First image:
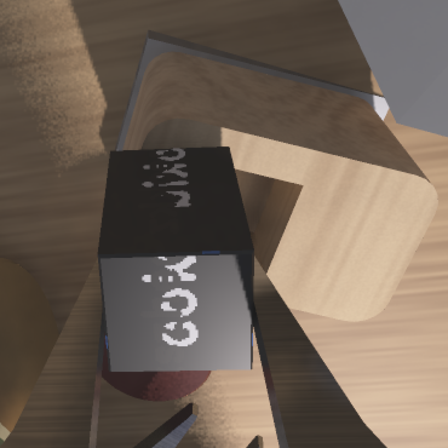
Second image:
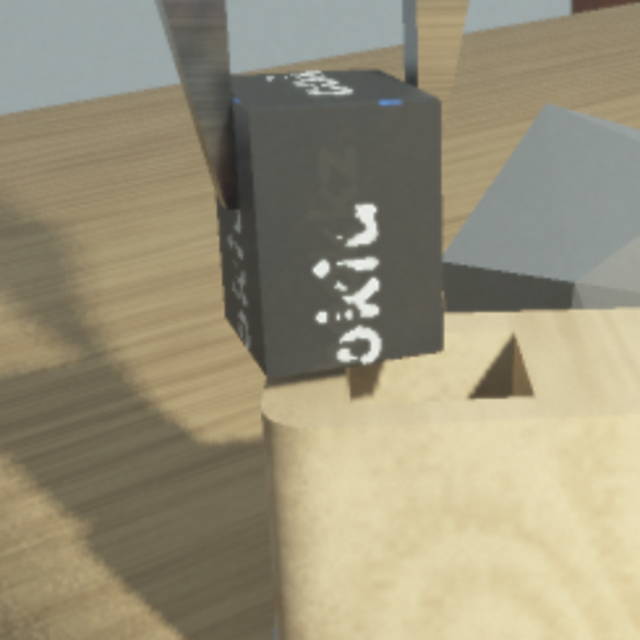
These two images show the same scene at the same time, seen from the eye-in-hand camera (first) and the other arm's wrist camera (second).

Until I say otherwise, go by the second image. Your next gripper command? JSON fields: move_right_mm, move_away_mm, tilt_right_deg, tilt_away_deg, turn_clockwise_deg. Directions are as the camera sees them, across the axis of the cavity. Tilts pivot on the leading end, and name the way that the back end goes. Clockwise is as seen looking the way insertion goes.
{"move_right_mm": 16.5, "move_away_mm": -4.3, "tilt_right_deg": 0, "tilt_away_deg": 0, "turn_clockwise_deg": 18}
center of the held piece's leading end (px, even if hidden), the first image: (171, 198)
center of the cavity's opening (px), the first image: (229, 219)
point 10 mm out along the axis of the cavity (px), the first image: (234, 243)
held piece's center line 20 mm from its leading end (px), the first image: (174, 249)
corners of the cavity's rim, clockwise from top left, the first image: (190, 158), (303, 185), (265, 276), (159, 252)
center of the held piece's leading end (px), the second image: (331, 336)
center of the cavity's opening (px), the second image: (436, 364)
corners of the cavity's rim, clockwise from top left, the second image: (347, 336), (514, 330), (535, 396), (345, 404)
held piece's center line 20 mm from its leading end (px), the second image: (326, 216)
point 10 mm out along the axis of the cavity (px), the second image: (435, 306)
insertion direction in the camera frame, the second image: [-0.03, 0.93, 0.36]
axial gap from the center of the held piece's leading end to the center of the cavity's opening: 4 mm
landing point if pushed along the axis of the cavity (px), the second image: (332, 358)
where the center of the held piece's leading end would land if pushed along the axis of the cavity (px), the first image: (171, 190)
